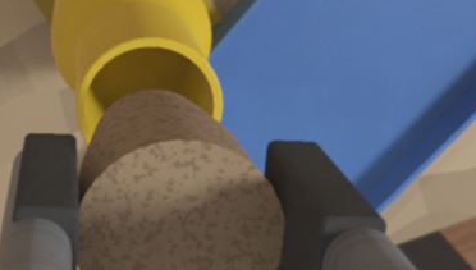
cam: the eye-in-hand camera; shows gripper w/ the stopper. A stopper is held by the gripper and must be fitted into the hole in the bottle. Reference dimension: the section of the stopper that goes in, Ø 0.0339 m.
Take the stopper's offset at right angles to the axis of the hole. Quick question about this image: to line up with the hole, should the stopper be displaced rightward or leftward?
It should be displaced rightward.
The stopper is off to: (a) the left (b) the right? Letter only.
a
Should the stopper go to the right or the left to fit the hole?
It should go to the right.
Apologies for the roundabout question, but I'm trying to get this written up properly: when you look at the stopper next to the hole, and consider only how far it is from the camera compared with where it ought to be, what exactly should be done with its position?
Move it farther from the camera
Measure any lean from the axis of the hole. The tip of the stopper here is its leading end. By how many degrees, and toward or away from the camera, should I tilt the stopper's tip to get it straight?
2 degrees, toward the camera.
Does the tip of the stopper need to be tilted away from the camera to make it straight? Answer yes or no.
no
